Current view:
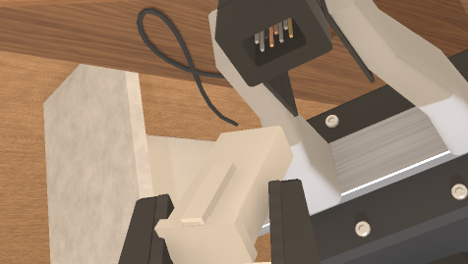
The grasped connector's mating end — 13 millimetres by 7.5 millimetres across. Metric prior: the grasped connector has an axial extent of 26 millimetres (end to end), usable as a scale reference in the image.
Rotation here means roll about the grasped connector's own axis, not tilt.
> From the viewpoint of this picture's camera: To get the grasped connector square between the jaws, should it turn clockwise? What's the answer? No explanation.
Yes
